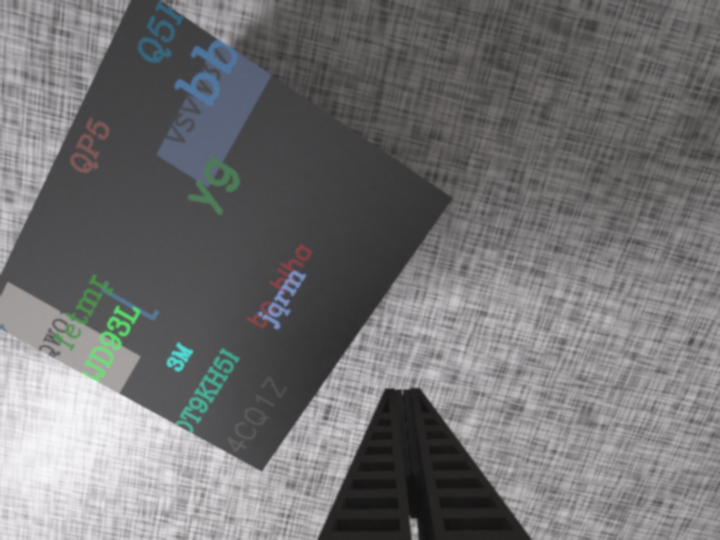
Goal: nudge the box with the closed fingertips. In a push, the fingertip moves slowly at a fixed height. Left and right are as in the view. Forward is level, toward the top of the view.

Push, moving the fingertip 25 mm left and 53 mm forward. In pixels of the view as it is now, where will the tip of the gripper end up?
(308, 224)

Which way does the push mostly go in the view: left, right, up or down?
up

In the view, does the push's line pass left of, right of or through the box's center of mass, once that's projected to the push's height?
Right of it

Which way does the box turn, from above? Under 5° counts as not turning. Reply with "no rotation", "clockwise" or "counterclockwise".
counterclockwise

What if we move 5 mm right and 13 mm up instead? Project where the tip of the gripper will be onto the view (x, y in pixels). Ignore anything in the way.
(425, 436)

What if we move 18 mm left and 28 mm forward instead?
(338, 317)

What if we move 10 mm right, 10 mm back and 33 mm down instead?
(422, 385)

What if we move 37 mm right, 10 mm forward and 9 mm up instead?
(546, 393)

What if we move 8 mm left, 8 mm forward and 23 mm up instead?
(375, 431)

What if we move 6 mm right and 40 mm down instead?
(410, 351)

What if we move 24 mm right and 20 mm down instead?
(471, 377)
